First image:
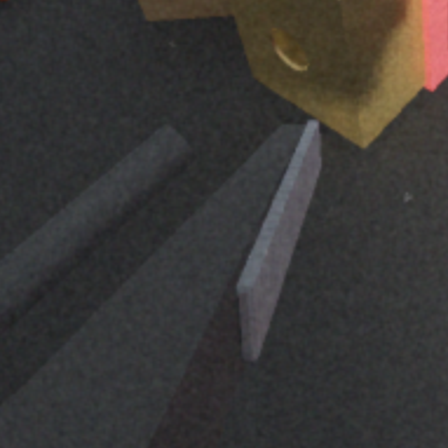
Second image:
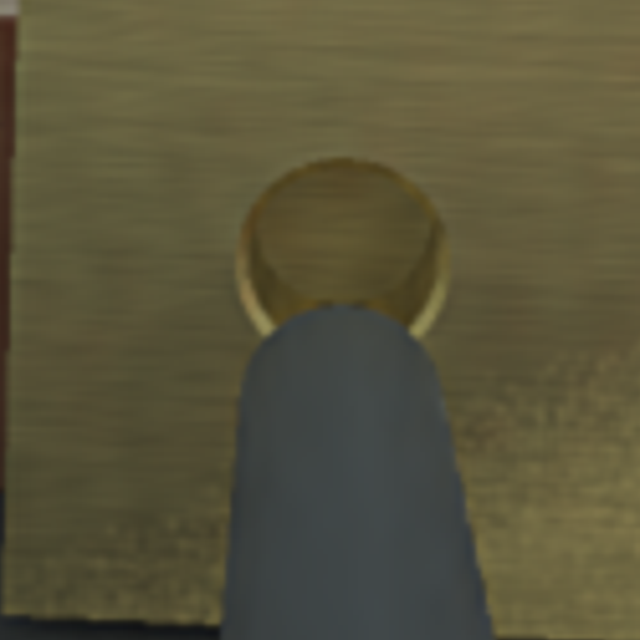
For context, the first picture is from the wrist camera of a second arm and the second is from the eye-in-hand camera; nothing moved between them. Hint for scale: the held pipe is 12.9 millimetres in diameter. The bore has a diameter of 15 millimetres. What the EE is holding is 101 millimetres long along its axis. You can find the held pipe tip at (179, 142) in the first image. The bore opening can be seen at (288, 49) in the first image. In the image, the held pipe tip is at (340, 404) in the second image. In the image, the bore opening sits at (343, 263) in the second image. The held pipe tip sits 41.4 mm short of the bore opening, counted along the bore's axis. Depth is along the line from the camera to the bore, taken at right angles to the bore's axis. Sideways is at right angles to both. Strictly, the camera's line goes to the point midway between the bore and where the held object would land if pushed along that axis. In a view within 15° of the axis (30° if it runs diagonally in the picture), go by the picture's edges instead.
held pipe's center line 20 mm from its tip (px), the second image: (346, 492)
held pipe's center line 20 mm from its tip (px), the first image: (116, 197)

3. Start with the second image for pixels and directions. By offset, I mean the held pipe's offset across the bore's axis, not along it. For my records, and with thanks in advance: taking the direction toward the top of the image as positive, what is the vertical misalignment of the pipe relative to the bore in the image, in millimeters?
-1.1 mm

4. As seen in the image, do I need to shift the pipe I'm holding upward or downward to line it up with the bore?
upward
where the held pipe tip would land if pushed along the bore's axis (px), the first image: (288, 51)
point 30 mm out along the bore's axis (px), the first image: (212, 112)

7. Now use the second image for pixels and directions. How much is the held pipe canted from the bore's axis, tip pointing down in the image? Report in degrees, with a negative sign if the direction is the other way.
-1
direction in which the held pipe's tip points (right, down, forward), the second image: [-0.02, -0.19, 0.98]

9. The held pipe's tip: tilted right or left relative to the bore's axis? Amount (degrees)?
1° left
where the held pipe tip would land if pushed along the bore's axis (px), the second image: (341, 277)
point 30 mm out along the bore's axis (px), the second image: (343, 347)
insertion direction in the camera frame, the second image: [0.00, -0.18, 0.98]

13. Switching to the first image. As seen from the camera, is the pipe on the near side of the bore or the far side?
far

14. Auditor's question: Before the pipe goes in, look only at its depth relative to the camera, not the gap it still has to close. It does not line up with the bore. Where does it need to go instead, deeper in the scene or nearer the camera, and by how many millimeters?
Nearer the camera, 0.9 mm
